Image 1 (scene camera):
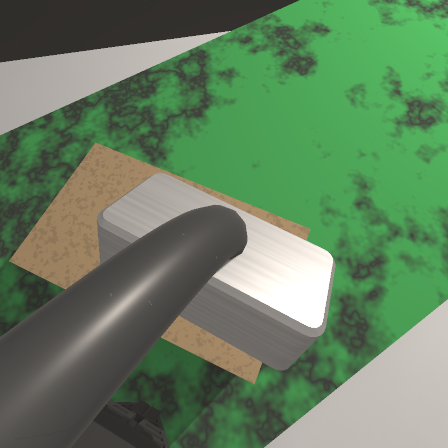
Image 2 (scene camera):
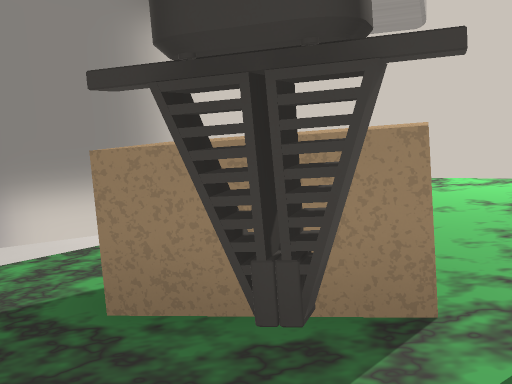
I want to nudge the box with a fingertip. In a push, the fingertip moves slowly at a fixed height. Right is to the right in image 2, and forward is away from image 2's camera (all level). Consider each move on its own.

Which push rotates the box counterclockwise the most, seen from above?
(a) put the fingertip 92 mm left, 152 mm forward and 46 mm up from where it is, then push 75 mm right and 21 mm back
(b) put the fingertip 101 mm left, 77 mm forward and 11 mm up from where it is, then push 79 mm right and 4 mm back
(b)

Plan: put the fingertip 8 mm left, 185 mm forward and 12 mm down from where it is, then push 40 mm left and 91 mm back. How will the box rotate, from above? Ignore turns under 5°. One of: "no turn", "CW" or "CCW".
CCW
